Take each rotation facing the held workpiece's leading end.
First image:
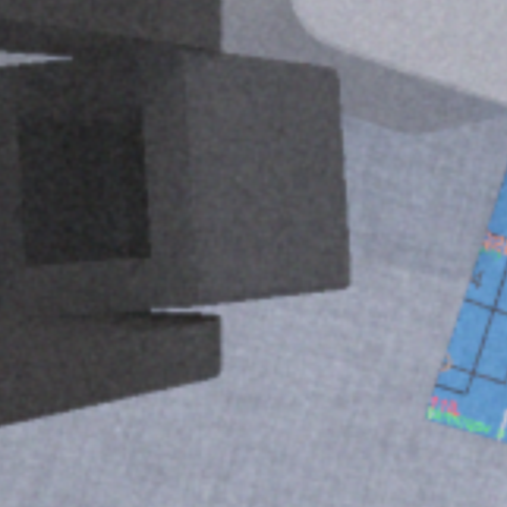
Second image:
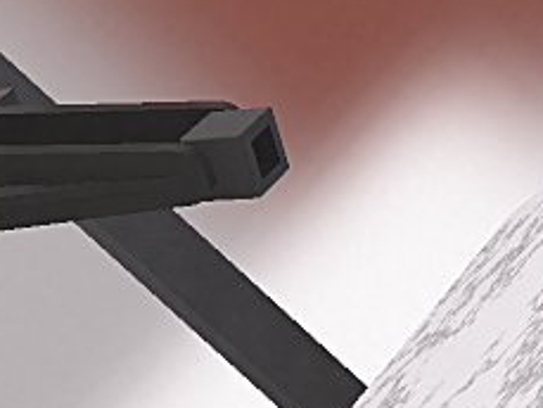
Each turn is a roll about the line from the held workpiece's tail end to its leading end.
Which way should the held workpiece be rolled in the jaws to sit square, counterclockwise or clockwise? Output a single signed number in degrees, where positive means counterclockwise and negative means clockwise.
4

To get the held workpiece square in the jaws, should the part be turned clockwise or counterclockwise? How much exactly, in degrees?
Counterclockwise, 4°
